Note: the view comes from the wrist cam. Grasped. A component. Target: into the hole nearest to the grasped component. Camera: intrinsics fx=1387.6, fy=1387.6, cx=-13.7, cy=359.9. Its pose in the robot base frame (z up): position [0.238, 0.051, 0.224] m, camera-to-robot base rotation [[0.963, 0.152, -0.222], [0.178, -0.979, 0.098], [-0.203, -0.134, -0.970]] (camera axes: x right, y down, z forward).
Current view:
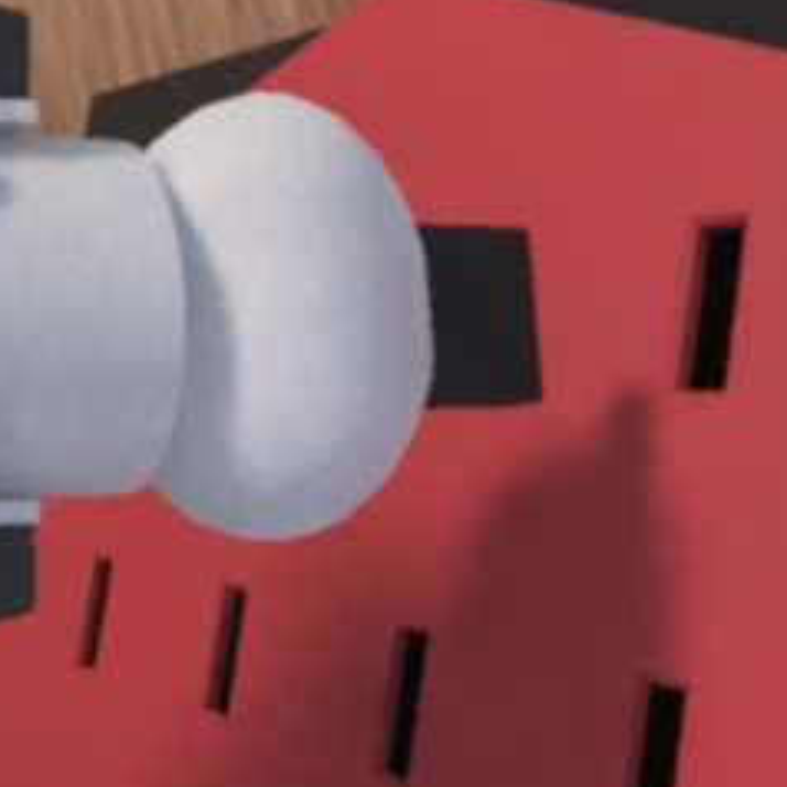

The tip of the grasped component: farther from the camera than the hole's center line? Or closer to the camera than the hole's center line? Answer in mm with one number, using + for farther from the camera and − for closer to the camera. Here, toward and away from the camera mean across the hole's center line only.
1.9
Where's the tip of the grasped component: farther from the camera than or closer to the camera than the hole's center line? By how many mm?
farther, 1.9 mm
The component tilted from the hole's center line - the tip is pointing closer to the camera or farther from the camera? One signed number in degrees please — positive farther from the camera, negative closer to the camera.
-4
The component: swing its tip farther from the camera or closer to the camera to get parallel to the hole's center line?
farther
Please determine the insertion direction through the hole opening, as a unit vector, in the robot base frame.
[0.75, 0.00, -0.67]
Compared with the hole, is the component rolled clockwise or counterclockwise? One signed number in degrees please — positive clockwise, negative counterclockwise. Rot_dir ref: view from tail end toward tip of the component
-6
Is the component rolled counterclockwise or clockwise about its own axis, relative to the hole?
counterclockwise
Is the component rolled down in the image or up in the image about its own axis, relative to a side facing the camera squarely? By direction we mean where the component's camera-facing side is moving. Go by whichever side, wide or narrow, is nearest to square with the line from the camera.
up
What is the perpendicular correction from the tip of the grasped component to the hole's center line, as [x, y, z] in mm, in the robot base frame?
[2.4, 4.9, 2.7]
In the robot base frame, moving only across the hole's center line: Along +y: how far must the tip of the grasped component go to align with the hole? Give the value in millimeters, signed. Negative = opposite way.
4.9
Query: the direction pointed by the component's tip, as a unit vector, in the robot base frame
[0.82, 0.21, -0.53]
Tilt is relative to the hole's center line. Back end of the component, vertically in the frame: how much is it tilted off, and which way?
14°, down
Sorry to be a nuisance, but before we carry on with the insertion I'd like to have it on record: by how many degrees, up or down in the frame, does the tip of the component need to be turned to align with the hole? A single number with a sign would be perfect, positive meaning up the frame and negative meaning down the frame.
-14°
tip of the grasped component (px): [519, 318]
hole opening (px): [706, 305]
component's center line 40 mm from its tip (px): [56, 315]
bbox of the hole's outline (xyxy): [671, 219, 742, 390]
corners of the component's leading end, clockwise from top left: [496, 240], [529, 231], [543, 399], [510, 403]
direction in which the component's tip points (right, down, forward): [0.93, -0.01, 0.36]
